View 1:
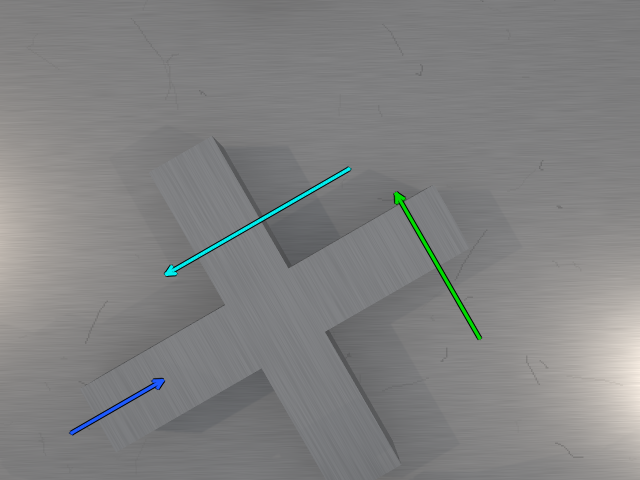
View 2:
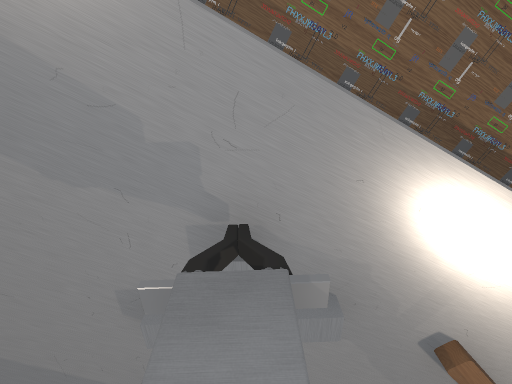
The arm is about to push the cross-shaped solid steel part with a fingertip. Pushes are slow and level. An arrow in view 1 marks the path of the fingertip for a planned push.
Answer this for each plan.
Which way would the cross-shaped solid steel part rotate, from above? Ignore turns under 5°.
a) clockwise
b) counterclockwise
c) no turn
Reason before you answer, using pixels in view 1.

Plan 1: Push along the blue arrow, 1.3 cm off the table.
Center of mass: (277, 314)
Path: (71, 432) to (162, 380)
The line of the push goes through the center of mass.
That leaves almost no lever to turn it.
Answer: c
